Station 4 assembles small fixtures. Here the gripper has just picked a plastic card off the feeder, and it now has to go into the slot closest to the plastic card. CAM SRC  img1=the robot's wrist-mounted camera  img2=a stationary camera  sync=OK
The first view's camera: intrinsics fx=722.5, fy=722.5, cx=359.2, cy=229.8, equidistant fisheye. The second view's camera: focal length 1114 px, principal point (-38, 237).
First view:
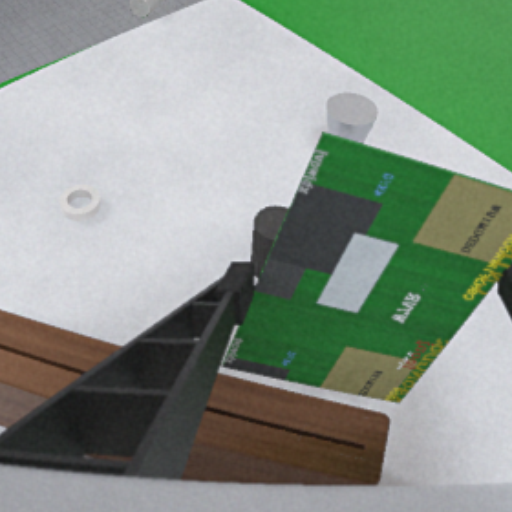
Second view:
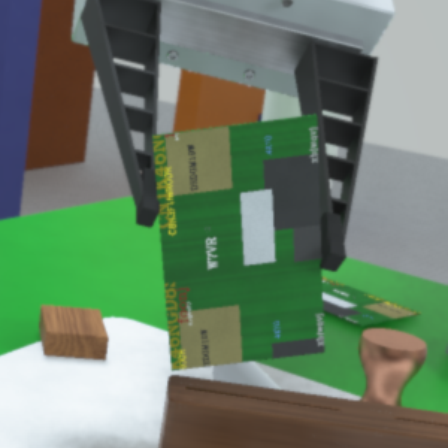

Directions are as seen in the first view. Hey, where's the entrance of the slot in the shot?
(276, 426)
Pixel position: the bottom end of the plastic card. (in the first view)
(313, 385)
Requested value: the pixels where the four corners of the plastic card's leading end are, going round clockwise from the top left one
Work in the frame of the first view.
(226, 365), (394, 400), (395, 403), (226, 368)
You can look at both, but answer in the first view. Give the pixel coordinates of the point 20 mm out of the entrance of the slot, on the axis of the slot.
(281, 393)
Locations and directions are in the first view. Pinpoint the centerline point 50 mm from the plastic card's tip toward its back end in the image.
(380, 278)
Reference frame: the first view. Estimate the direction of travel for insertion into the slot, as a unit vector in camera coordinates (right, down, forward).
[-0.16, 0.67, 0.72]
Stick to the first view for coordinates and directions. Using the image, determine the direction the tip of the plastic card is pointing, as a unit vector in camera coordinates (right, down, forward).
[-0.36, 0.66, 0.65]
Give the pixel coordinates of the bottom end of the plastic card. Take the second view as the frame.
(247, 361)
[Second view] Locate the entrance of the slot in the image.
(261, 398)
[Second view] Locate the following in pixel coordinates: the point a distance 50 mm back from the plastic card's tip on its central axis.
(240, 228)
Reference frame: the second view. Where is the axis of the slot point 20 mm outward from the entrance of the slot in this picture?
(270, 347)
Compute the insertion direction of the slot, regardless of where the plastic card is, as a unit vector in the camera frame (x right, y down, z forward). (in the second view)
[-0.08, 0.96, 0.27]
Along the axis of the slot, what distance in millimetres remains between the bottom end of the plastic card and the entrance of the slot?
16.1 mm
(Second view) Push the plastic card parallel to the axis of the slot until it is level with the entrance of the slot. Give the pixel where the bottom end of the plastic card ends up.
(240, 403)
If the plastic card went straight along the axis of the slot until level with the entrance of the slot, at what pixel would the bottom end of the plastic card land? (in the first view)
(307, 411)
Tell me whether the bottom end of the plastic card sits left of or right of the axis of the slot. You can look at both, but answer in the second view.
left
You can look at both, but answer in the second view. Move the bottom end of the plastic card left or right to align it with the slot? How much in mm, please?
right, 7.0 mm
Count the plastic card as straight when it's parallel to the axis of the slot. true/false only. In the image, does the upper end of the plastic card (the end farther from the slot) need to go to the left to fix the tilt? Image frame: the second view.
false
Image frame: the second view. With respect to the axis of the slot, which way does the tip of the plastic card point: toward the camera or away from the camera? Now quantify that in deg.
away, 6°
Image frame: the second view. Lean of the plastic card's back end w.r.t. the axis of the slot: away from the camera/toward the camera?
toward
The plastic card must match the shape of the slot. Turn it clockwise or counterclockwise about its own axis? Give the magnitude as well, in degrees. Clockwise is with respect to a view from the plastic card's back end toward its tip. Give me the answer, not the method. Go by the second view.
clockwise, 10°
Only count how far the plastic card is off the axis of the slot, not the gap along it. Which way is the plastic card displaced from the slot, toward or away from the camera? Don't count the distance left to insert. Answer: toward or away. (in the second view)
toward
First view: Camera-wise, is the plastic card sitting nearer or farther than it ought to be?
farther
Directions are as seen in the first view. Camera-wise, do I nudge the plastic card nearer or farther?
nearer
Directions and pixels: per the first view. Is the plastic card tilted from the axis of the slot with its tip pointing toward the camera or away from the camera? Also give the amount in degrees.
toward, 4°
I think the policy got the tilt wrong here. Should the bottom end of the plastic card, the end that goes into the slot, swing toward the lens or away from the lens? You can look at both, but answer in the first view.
away
